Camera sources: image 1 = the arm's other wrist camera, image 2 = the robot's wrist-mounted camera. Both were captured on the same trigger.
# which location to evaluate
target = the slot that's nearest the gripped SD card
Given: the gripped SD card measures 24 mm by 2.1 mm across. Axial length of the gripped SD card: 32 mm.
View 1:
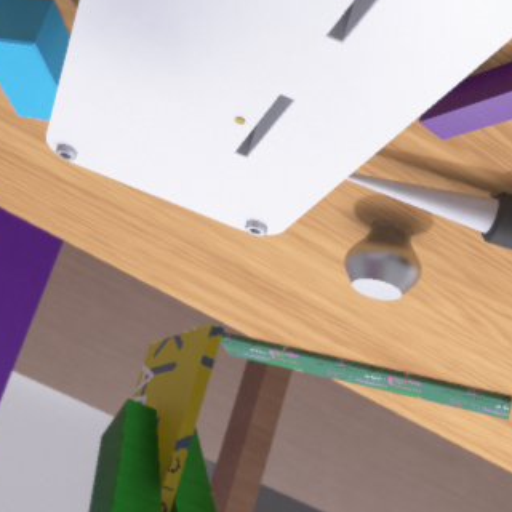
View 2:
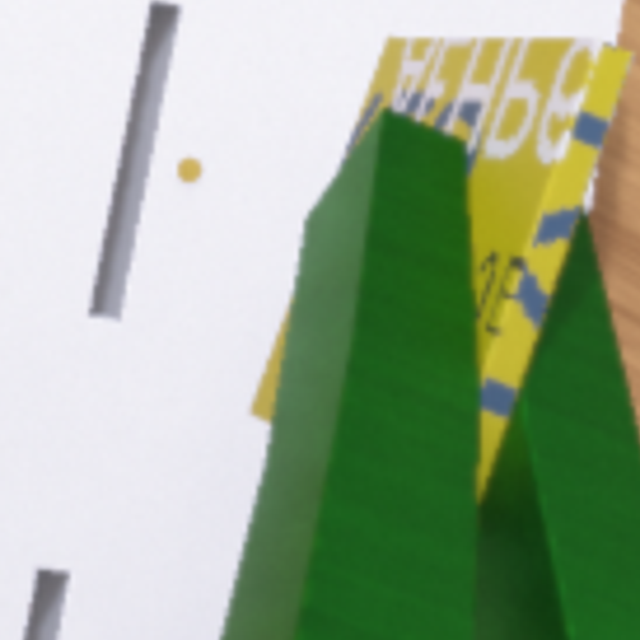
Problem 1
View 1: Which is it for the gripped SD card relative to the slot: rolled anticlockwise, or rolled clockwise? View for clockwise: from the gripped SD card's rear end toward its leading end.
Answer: clockwise

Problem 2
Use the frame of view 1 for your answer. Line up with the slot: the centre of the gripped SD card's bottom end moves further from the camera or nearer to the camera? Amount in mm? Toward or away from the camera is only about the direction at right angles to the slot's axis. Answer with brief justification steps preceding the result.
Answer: View 1: leading end at (184,335), slot at (262,128)
View 2: leading end at (333,226), slot at (136,159)
Let g be the gap along the axis, d the offset away from view 1's camera, and s the offset to the right in view 1
s ≈ -1.6 mm
In view 1 it looks 35.5 mm out along the axis: 0.86 g + 0.51 d = 35.5
In view 2 it looks 2.0 mm across the axis (down is positive): -0.99 d + 0.17 s = 2.0
Solving: g = 42.6 mm, d = -2.3 mm
=> 2.3 mm further

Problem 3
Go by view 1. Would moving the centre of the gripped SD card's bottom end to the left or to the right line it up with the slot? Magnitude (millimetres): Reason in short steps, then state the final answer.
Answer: Leading end at (184,335), slot at (262,128)
Gap along the axis ≈ 42.5 mm
Pushed straight in, it lands at (255,119)
Its miss has a component of 8.9 px to the left
Scale that way ≈ 5.58 px/mm
Offset = 8.9 / 5.58 = 1.6 mm
=> 1.6 mm right
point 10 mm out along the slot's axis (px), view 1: (246,175)
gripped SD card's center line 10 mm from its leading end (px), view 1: (166,393)
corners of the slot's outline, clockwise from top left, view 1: (280,94), (293,100), (246,157), (234,152)
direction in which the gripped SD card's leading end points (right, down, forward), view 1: [0.33, -0.88, 0.33]
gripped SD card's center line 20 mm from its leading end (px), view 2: (450,256)
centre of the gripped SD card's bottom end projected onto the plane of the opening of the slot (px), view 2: (156,189)

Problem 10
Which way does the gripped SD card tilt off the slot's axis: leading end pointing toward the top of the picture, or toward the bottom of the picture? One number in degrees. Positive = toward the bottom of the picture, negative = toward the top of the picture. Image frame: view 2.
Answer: 0

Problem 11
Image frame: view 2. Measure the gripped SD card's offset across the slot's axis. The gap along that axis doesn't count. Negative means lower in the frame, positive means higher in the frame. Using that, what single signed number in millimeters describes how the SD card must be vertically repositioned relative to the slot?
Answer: +2.3 mm
